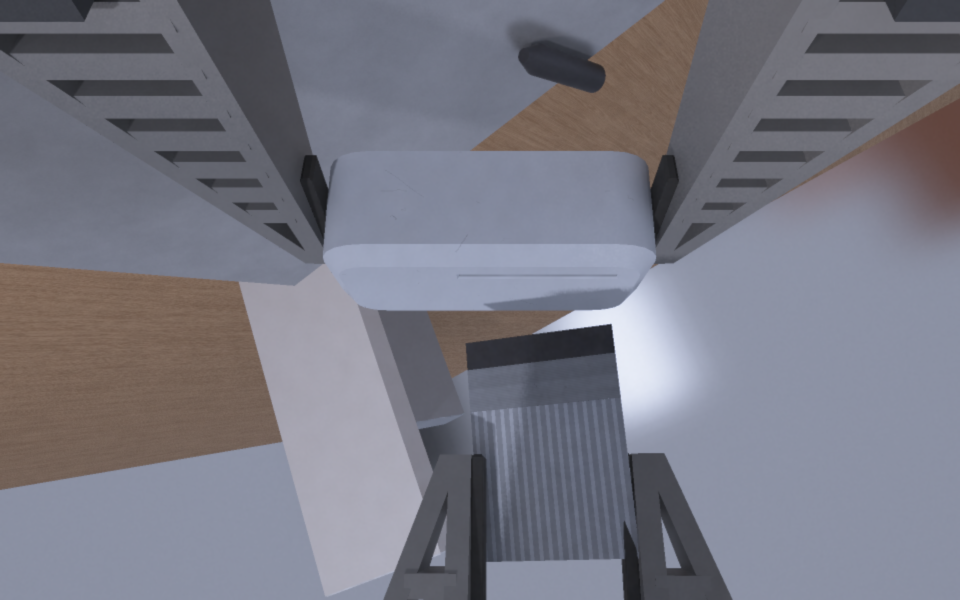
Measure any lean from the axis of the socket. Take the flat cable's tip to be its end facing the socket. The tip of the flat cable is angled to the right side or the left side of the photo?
It is angled to the left side.

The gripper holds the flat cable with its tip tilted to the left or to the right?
The tip is tilted to the left.

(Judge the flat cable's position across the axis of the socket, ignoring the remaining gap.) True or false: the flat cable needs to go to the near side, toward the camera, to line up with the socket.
True

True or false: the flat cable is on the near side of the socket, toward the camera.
False

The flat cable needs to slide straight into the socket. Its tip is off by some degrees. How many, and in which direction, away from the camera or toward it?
5 degrees, toward the camera.

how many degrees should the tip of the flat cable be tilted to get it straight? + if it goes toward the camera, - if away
-5°
